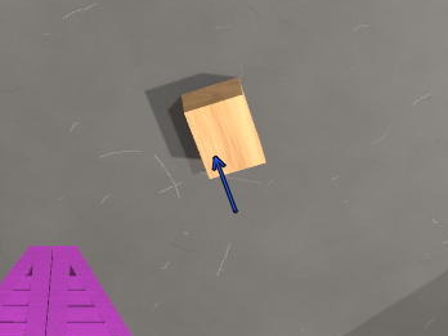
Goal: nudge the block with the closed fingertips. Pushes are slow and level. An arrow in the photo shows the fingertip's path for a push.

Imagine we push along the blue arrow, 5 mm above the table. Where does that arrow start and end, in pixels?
From (235, 211) to (215, 157)

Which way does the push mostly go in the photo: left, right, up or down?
up

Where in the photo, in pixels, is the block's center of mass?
(223, 128)

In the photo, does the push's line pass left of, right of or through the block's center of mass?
Left of it

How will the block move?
It slides, and turns clockwise by about 15° (seen from above).
